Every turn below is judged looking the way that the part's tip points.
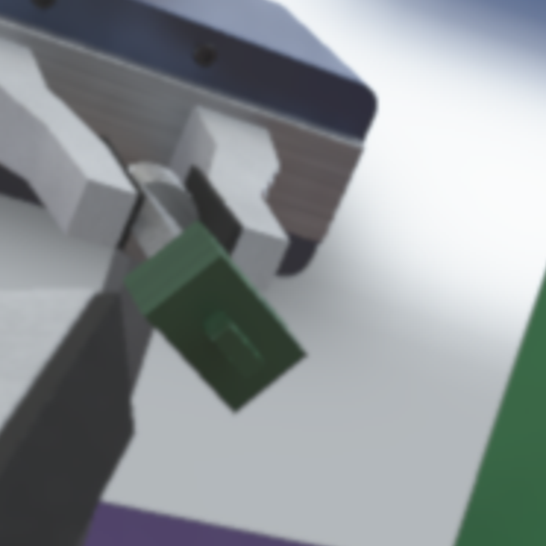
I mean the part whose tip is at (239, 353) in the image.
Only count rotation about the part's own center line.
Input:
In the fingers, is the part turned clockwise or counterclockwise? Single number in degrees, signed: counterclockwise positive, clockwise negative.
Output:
30
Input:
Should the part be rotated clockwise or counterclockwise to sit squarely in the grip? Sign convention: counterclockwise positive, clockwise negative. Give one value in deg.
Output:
-30
